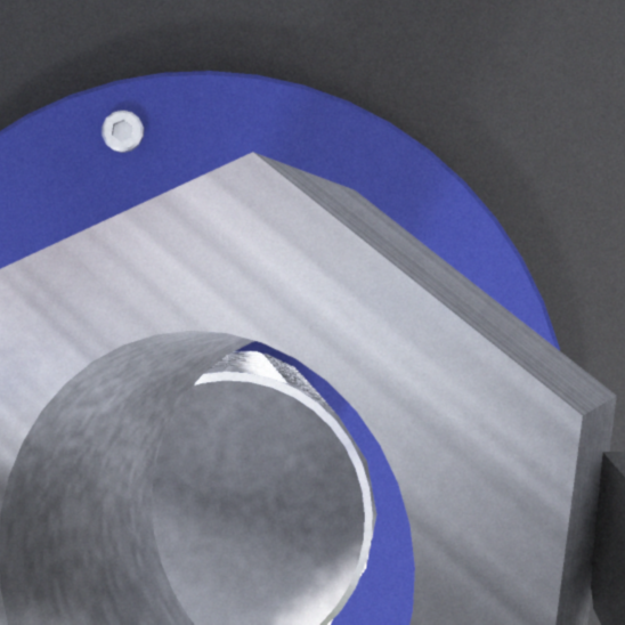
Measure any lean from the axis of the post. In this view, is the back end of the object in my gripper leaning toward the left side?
Yes
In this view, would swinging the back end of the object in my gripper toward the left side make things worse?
Yes
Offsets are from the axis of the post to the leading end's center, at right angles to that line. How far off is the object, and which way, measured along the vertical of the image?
2.7 mm toward the top
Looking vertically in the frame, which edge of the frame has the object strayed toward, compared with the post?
The top edge
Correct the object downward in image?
Yes
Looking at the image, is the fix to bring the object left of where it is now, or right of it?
The fix is to bring it left.
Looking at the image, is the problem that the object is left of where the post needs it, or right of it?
It's right of it.
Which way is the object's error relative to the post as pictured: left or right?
Right
